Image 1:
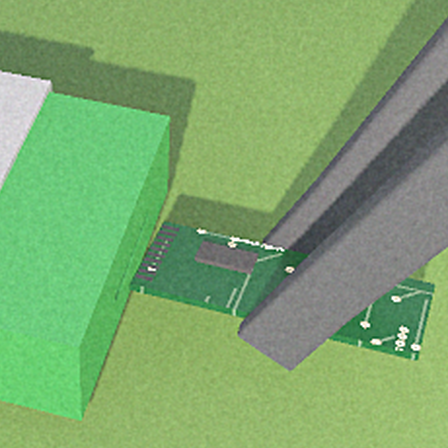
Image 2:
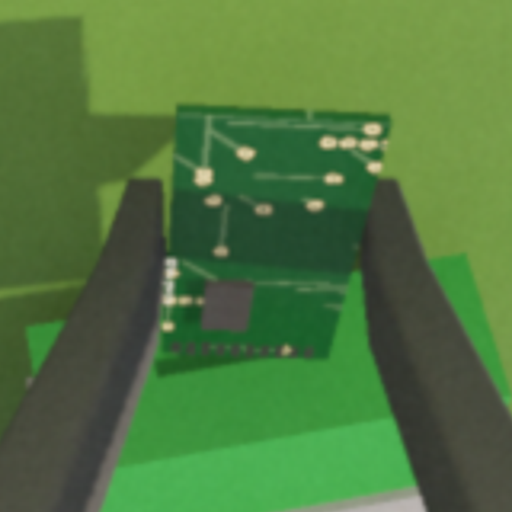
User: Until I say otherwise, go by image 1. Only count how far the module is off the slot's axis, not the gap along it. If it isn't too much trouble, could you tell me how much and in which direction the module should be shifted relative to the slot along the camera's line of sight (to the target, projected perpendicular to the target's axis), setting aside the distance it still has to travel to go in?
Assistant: 1 mm away from the camera

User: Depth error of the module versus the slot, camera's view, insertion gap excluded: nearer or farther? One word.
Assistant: nearer

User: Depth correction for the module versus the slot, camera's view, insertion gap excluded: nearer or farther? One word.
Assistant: farther

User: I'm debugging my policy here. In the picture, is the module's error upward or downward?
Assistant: Upward

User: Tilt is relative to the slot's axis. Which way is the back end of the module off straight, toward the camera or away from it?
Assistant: Toward the camera, by 3°.
